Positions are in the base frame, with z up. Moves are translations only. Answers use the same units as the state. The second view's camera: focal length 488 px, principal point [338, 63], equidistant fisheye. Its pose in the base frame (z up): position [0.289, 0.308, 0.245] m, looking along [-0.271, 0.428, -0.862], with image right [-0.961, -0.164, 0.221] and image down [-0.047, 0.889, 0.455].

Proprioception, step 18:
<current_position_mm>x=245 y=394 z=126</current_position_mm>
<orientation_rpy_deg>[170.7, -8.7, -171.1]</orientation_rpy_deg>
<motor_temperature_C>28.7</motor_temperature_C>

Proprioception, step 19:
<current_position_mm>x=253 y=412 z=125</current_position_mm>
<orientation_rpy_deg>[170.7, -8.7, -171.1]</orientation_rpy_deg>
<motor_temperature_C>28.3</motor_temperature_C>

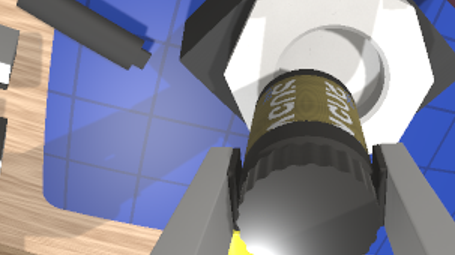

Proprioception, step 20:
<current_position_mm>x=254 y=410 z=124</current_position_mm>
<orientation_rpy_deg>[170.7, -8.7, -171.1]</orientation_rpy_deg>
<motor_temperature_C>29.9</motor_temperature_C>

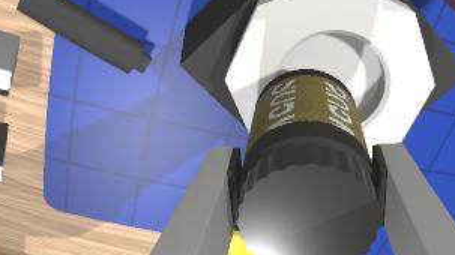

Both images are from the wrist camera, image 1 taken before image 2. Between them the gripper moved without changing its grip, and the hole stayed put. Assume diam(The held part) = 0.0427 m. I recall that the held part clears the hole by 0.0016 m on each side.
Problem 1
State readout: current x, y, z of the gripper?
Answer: x=254 y=410 z=124
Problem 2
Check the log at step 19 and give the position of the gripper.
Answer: x=253 y=412 z=125
